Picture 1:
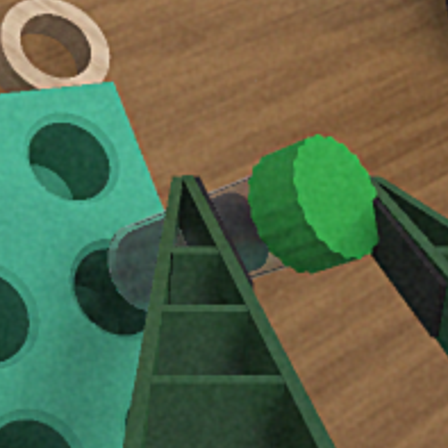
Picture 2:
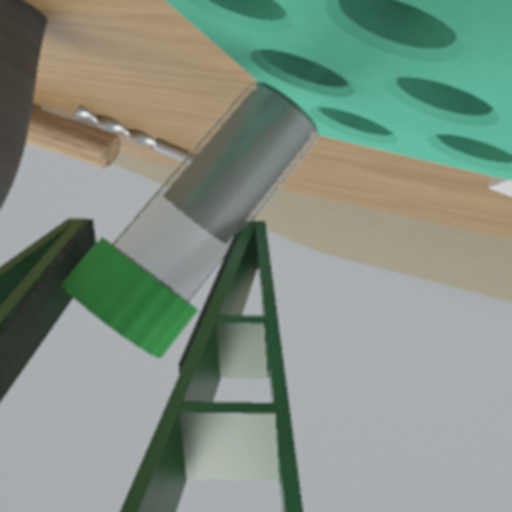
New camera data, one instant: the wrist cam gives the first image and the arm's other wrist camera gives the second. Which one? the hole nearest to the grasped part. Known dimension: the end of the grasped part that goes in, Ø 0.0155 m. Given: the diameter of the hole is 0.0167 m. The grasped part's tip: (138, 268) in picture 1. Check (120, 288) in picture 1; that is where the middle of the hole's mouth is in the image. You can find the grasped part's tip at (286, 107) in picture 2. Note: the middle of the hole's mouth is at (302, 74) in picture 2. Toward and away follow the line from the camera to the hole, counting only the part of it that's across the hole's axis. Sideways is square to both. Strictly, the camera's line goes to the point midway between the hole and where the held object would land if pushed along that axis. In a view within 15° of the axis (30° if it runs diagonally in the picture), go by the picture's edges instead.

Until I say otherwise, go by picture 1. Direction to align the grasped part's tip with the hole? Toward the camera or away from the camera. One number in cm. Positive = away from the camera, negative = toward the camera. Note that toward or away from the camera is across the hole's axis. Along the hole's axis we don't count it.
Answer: -0.14

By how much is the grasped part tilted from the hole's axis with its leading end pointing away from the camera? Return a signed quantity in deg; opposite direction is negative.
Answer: -9

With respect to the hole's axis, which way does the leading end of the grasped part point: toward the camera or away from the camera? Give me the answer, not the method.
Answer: Toward

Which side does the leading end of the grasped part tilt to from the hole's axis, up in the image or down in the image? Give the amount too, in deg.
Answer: Up, 15°

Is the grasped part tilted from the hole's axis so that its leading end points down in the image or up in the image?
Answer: Up

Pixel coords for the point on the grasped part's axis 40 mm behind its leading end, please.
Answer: (317, 203)

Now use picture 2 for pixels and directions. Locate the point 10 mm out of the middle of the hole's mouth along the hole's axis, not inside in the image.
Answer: (282, 126)

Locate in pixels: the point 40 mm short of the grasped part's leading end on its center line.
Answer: (129, 299)

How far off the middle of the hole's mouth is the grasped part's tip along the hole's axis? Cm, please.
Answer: 0.63 cm

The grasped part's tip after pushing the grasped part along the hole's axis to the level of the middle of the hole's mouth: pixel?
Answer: (299, 75)

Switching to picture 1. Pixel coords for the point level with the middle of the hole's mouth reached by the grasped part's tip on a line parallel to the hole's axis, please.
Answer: (123, 282)
